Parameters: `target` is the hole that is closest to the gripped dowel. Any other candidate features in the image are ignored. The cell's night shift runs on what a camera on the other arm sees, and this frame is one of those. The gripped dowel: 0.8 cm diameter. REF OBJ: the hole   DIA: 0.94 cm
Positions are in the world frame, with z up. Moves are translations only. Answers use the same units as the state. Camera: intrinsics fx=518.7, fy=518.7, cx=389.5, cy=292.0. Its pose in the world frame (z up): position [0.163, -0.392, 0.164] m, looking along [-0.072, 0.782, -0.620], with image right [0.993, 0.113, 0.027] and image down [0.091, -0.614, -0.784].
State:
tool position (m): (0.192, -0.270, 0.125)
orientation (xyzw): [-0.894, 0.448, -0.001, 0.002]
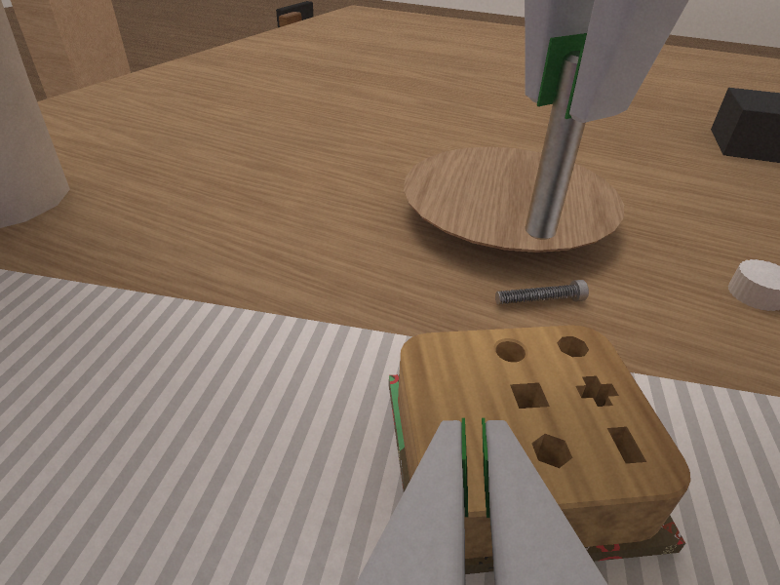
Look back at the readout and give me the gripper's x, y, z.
(0.192, -0.270, 0.125)
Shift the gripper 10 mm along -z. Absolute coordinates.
(0.192, -0.270, 0.115)
